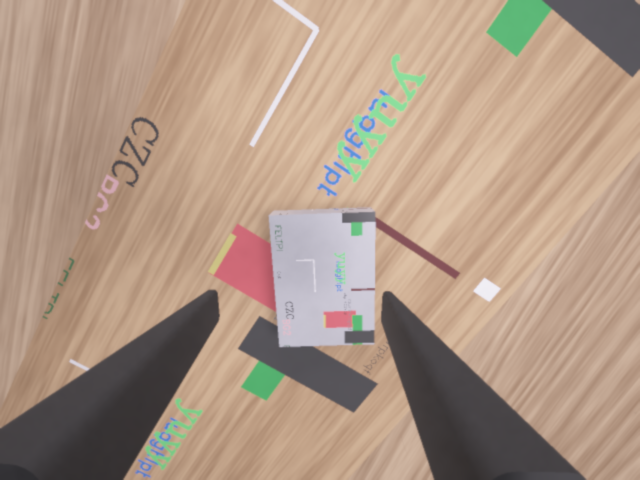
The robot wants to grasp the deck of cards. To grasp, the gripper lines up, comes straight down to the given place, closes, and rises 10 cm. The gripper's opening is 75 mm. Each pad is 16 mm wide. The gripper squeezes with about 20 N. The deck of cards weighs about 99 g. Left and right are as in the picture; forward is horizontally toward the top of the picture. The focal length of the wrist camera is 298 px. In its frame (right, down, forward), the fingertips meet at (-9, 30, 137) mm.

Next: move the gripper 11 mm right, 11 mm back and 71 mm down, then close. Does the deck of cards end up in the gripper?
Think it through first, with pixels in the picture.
Open fingertips: (270, 272) and (377, 273)
Their height above the table: 10 mm
Way in: clear.
The fingers overlap it by 9 mm from their tips.
Width at the pads: 68 mm
Once gripped, the pads press on it head-on.
Weight: about 99 g
Center of mass: (324, 278), 4 mm horizontally from the middle of where it's gripped
The pads can hold that.
Answer: Yes.

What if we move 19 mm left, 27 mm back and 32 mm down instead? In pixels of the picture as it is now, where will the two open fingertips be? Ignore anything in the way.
(208, 321) and (335, 323)

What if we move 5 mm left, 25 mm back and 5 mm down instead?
(216, 345) and (366, 347)
